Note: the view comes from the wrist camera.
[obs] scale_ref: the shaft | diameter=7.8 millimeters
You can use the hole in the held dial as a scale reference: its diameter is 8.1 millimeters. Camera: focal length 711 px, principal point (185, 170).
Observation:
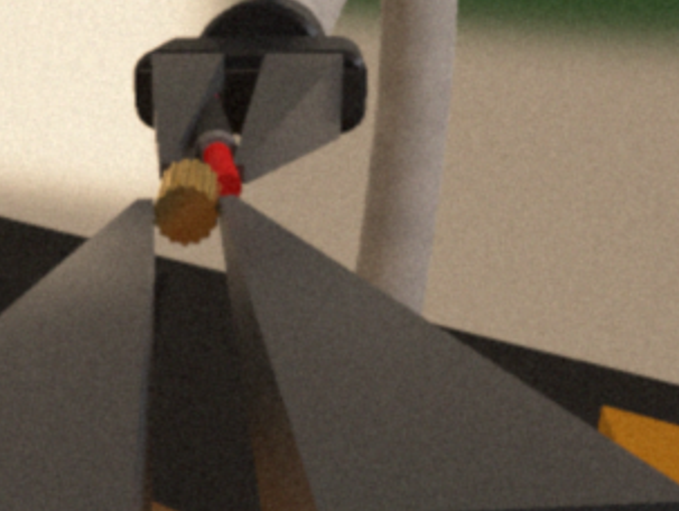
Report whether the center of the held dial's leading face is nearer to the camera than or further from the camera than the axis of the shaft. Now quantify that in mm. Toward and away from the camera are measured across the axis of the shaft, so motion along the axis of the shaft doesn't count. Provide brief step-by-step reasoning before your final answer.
Leading end at (190, 186), shaft at (226, 188)
Gap along the axis ≈ 1.3 mm
Pushed straight on, it lands at (190, 185)
Its miss has a component of 10.5 px nearer to the camera
Scale that way ≈ 3.88 px/mm
Offset = 10.5 / 3.88 = 2.7 mm
=> 2.7 mm nearer
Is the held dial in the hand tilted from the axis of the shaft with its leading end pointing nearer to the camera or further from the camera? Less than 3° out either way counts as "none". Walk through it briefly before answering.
Leading end at (190, 186)
10 mm back along its center line: (187, 202)
If it were straight, that would be at (192, 200)
The difference has a component of 1.0 px further from the camera
At about 4.12 px/mm, that's 1.0 / 4.12 = 0.2 mm
Its tail end leans asin(0.2 / 10) = 1° that way, so its leading end points nearer to the camera
=> none
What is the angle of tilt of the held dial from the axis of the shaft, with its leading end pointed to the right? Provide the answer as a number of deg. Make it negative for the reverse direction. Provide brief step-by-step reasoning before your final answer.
Leading end at (190, 186)
10 mm back along its center line: (187, 202)
If it were straight, that would be at (192, 200)
The difference has a component of 4.6 px to the left
At about 4.36 px/mm, that's 4.6 / 4.36 = 1.1 mm
Its tail end leans asin(1.1 / 10) = 6° that way, so its leading end points to the right
=> 6
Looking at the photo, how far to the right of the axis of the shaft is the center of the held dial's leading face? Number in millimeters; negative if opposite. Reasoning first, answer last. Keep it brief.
Leading end at (190, 186), shaft at (226, 188)
Gap along the axis ≈ 1.3 mm
Pushed straight on, it lands at (190, 185)
Its miss has a component of 34.7 px to the left
Scale that way ≈ 4.09 px/mm
Offset = 34.7 / 4.09 = 8.5 mm
=> -8.5
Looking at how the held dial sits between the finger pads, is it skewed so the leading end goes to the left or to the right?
right
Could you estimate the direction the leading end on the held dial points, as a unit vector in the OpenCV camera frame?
[0.07, -0.33, 0.94]
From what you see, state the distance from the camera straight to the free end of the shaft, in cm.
17.5 cm
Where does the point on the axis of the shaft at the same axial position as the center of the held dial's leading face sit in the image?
(226, 190)
